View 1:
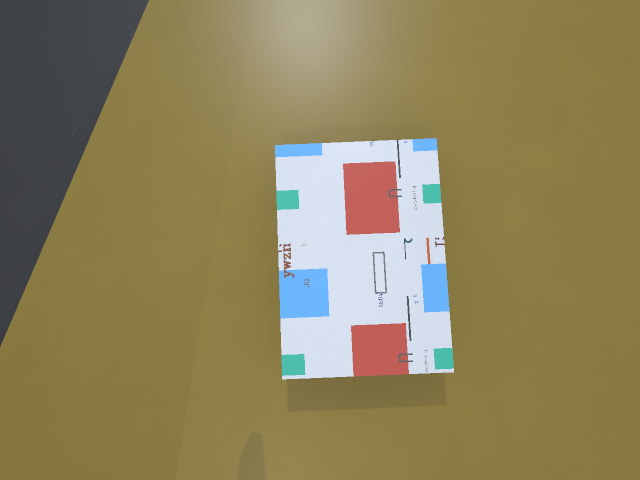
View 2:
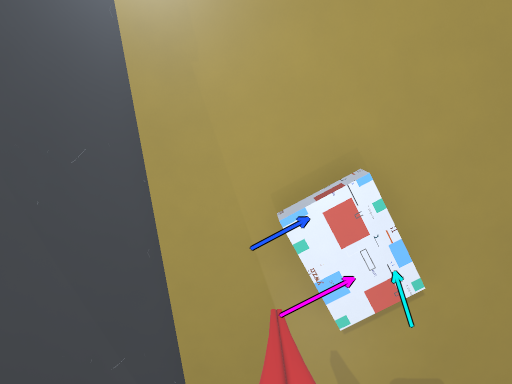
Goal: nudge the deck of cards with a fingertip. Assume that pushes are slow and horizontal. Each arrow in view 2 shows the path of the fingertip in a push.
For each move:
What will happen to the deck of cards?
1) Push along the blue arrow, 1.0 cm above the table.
It slides, and turns clockwise by about 15° (seen from above).
